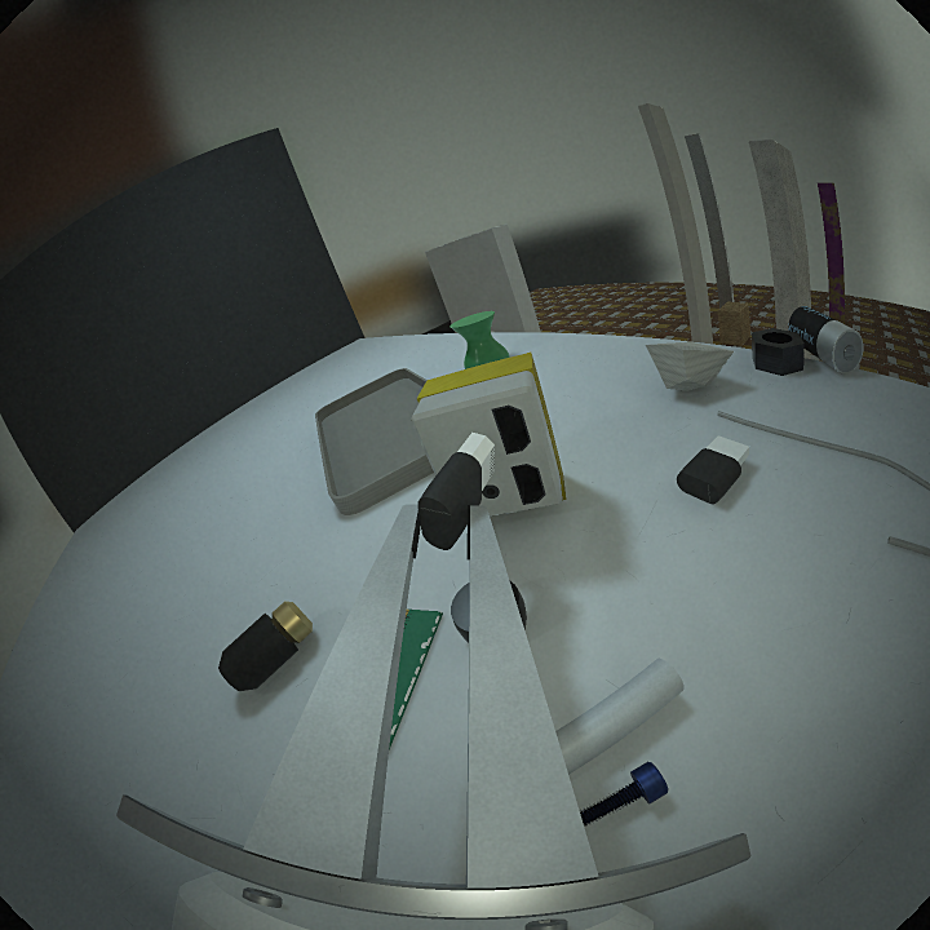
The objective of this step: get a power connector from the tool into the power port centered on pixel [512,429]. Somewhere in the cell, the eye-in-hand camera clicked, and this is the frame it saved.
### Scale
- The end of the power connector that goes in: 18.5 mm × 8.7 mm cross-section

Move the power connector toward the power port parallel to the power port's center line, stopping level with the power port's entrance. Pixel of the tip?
[486, 438]
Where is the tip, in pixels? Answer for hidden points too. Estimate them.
[483, 455]
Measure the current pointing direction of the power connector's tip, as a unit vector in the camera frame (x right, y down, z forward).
[0.43, -0.60, 0.68]
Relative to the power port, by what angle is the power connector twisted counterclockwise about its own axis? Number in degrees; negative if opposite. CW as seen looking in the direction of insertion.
-20
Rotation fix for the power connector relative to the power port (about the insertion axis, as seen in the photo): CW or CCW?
CCW
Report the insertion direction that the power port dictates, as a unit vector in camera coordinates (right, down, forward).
[0.13, -0.56, 0.82]
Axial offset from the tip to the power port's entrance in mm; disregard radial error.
12.3 mm
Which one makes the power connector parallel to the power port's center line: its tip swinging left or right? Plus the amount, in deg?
left, 17°
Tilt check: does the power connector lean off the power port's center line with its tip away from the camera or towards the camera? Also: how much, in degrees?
towards, 7°
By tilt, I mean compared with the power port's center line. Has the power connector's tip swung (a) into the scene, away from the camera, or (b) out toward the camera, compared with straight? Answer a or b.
b
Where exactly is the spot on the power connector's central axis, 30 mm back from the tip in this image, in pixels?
[445, 510]
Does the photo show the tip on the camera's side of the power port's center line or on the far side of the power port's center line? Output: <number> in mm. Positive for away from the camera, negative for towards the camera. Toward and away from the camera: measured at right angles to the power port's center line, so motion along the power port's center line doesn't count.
5.3
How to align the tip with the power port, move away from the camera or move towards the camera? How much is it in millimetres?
towards, 5.3 mm
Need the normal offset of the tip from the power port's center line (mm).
11.2 mm
